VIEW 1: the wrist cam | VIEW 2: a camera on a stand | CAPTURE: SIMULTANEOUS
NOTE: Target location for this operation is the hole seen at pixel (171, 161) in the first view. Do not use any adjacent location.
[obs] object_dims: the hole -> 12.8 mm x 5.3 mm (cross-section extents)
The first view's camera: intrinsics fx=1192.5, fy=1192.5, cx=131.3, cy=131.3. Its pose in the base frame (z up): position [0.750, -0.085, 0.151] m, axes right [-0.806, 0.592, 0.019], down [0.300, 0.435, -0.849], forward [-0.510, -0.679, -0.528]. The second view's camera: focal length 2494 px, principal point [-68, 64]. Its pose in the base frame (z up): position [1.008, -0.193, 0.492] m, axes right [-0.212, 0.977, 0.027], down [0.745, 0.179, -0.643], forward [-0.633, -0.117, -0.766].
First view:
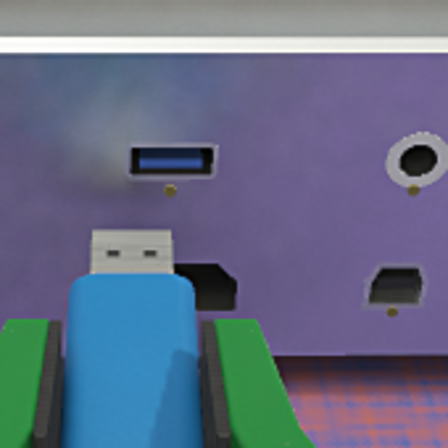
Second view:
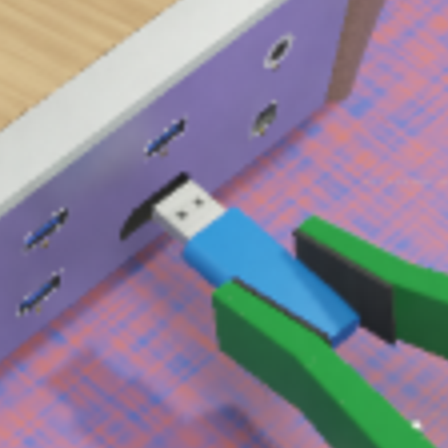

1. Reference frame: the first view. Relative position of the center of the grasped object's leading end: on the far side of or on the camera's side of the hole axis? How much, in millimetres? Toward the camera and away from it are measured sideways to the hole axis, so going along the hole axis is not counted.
far side, 8 mm
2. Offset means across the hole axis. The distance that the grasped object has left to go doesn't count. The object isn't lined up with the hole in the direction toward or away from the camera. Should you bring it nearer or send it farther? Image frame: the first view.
Nearer
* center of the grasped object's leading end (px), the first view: [131, 241]
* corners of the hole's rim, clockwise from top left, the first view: [130, 146], [213, 146], [211, 175], [129, 175]
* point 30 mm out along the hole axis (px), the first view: [185, 285]
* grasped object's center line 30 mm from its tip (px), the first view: [131, 384]
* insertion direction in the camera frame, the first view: [-0.03, -0.53, 0.85]
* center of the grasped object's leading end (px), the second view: [171, 198]
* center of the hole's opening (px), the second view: [166, 137]
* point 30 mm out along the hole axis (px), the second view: [265, 216]
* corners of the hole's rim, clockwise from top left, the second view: [147, 145], [186, 115], [184, 130], [145, 160]
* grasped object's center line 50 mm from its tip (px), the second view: [333, 342]
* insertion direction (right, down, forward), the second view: [-0.69, -0.57, 0.45]
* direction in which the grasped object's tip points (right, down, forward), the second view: [-0.66, -0.60, 0.45]
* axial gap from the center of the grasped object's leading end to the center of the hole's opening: 9 mm
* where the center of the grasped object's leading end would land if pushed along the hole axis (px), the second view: [143, 176]
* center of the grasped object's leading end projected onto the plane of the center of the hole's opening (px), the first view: [129, 208]
